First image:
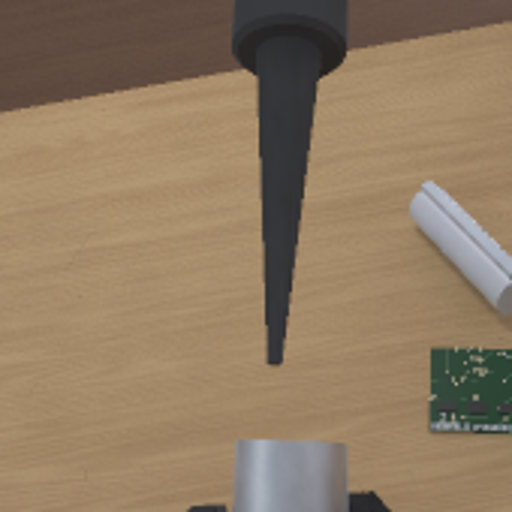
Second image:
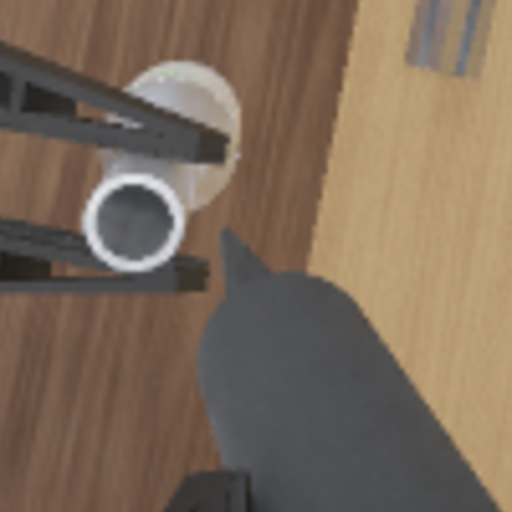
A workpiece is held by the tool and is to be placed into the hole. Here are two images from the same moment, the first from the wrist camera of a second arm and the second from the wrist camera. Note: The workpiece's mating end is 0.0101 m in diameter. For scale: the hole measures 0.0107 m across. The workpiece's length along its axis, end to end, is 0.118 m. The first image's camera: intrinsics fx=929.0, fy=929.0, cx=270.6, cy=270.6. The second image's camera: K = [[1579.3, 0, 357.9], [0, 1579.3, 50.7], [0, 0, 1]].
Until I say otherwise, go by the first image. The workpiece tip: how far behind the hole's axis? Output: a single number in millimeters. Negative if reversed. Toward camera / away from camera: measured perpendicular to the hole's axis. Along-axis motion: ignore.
13

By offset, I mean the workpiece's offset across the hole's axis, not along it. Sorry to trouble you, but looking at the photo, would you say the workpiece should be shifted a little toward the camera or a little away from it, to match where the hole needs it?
toward

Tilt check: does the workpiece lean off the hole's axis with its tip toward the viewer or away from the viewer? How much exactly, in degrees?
9° toward

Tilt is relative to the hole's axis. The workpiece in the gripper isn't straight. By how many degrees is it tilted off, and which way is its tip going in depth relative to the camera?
9°, tip toward the camera

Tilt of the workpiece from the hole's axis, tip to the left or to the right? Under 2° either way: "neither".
neither

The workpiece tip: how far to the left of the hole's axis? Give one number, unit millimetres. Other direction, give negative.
2

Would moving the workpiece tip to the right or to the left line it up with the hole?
Right
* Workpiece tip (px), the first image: (274, 363)
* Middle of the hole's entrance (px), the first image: (291, 442)
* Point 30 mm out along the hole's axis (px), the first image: (297, 199)
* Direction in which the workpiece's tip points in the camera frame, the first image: [-0.05, 0.93, -0.36]
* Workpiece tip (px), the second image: (226, 235)
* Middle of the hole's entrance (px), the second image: (134, 222)
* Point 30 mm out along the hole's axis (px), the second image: (110, 273)
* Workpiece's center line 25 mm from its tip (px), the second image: (252, 289)
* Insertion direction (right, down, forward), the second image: [-0.05, -0.09, 0.99]
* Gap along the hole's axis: 11 mm
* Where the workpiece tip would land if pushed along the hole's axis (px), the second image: (229, 219)
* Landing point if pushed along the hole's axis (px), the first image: (272, 445)

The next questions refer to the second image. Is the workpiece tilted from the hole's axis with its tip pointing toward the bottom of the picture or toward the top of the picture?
Up

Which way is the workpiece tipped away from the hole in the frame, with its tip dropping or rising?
rising
